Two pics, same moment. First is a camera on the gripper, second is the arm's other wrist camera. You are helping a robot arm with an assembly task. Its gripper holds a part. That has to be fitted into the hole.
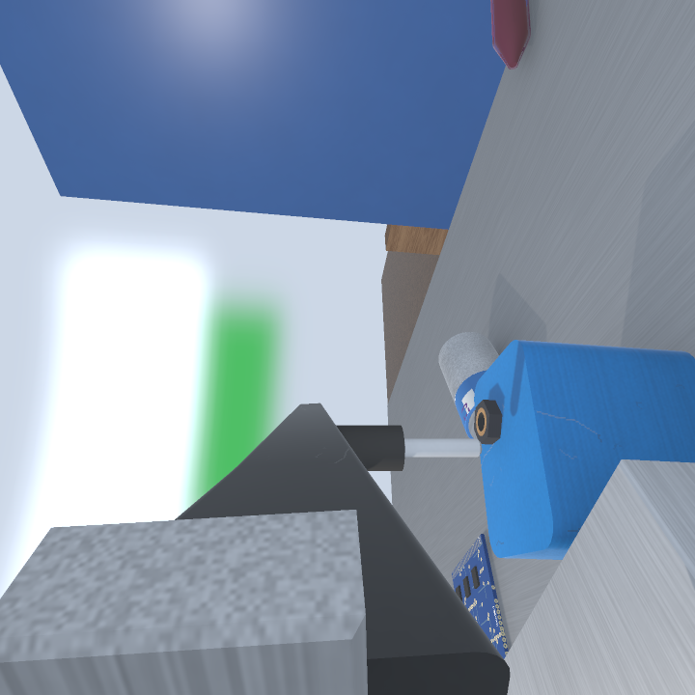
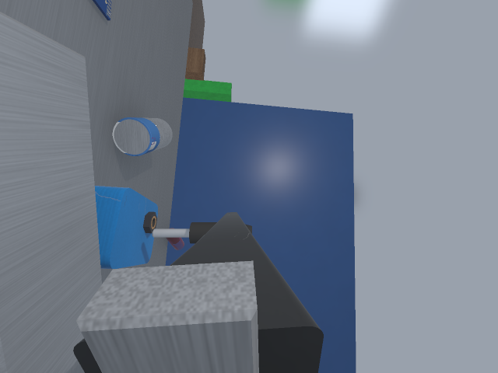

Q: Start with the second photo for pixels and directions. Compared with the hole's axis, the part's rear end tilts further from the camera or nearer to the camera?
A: Nearer
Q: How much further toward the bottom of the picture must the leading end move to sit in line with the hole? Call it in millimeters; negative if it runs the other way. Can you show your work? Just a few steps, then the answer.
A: Leading end at (153, 233), hole at (153, 222)
Gap along the axis ≈ 3.4 mm
Pushed straight in, it lands at (145, 232)
Its miss has a component of 10.7 px toward the bottom of the picture
Scale that way ≈ 2.06 px/mm
Offset = 10.7 / 2.06 = 5.2 mm
Answer: -5.2
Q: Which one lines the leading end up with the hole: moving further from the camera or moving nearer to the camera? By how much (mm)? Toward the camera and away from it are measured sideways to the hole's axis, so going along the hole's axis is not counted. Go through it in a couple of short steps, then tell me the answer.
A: The second photo: leading end at (153, 233), hole at (153, 222)
The first photo: leading end at (479, 447), hole at (481, 421)
Let g be the gap along the axis, d the offset away from the second photo's camera, and s the offset downward in the second photo
s ≈ 5.2 mm
In the second photo it looks 0.4 mm out along the axis: 0.95 g + 0.32 d - 0.01 s = 0.4
In the first photo it looks 5.8 mm across the axis (down is positive): -0.91 d - 0.41 s = 5.8
Solving: g = 3.4 mm, d = -8.7 mm
Answer: 8.7 mm further
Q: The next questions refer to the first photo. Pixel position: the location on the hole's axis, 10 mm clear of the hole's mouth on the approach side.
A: (441, 419)
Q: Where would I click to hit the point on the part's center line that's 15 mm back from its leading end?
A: (414, 447)
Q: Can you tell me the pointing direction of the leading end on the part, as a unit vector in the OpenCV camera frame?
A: [1.00, 0.01, 0.05]
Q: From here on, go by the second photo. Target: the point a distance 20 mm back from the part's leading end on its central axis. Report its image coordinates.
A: (195, 232)
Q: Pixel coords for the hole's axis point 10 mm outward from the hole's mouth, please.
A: (173, 223)
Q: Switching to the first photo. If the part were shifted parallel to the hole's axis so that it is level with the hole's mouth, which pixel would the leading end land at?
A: (494, 448)
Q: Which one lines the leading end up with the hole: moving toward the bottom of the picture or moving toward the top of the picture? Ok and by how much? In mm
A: 6.1 mm up
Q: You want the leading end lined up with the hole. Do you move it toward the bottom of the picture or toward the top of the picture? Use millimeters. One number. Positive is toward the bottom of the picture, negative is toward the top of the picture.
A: -6.1
